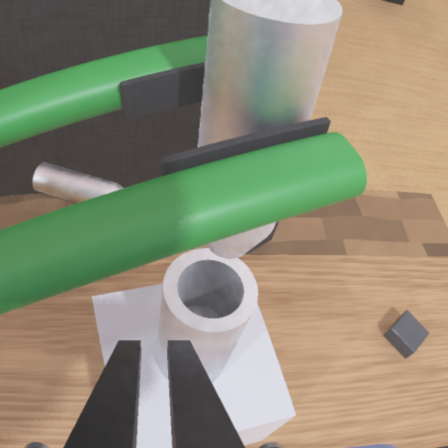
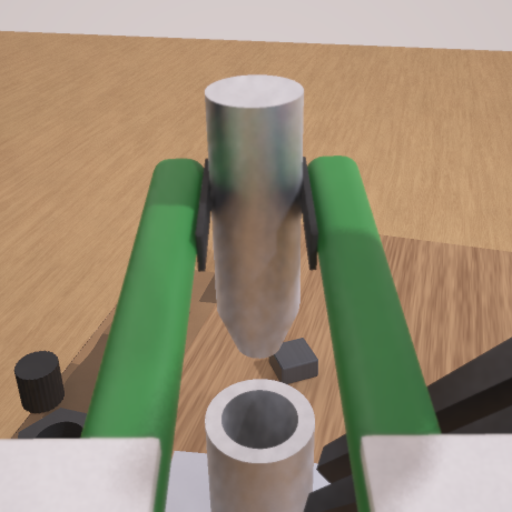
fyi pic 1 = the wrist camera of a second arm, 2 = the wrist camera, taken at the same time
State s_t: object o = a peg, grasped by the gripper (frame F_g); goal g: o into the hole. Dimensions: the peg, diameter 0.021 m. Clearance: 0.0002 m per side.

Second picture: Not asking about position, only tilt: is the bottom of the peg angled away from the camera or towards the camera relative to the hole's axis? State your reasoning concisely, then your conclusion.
If it were straight, the peg would be seen about 51° from end-on
It's seen about 48° from end-on
Its upper end leans 51 - 48 = 3° towards the camera, so its bottom points away from the camera
Final answer: Away

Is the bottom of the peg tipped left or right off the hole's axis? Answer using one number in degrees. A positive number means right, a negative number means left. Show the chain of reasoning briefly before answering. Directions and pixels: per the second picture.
Bottom at (258, 342)
50 mm back along its center line: (255, 172)
If it were straight, that would be at (255, 168)
The difference has a component of 0.3 px left
At about 4.38 px/mm, that's 0.3 / 4.38 = 0.1 mm
Its upper end leans asin(0.1 / 50) = 0° that way
Final answer: 0

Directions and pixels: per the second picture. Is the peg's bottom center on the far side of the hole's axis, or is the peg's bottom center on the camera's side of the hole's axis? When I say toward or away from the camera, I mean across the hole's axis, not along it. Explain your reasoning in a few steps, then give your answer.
The second picture: bottom at (258, 342), hole at (259, 417)
The first picture: bottom at (227, 240), hole at (211, 288)
Let g be the gap along the axis, d the offset away from the second picture's camera, and s the offset to the right in the second picture
s ≈ 0.1 mm
In the second picture it looks 18.6 mm out along the axis: 0.7 g + 0.71 d = 18.6
In the first picture it looks 0.8 mm across the axis (right is positive): 0.79 d + 0.61 s = 0.8
Solving: g = 25.6 mm, d = 0.9 mm
Final answer: Far side

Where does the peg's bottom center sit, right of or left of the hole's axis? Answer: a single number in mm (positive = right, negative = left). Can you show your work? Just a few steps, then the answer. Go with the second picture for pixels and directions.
Bottom at (258, 342), hole at (259, 417)
Gap along the axis ≈ 25.6 mm
Pushed straight in, it lands at (259, 415)
Its miss has a component of 0.2 px right
Scale that way ≈ 3.58 px/mm
Offset = 0.2 / 3.58 = 0.1 mm
Final answer: 0.1

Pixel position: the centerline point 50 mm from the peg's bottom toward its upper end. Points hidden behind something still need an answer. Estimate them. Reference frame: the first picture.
(260, 87)

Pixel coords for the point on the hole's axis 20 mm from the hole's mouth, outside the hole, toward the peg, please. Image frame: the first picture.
(221, 252)

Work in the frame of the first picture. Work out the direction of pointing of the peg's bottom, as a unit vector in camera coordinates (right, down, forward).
[0.01, 0.47, 0.88]

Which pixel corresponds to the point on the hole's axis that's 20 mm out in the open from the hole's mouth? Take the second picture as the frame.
(258, 361)

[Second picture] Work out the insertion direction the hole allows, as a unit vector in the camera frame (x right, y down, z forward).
[0.02, 0.91, 0.42]

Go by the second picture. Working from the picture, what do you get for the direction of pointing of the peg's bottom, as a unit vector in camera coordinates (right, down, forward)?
[0.02, 0.89, 0.46]

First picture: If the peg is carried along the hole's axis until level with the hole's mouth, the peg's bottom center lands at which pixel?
(213, 287)

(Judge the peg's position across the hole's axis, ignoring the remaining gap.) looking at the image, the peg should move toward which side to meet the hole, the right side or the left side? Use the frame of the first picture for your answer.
the left side

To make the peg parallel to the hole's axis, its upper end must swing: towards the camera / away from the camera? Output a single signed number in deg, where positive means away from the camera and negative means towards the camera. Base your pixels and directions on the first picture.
1
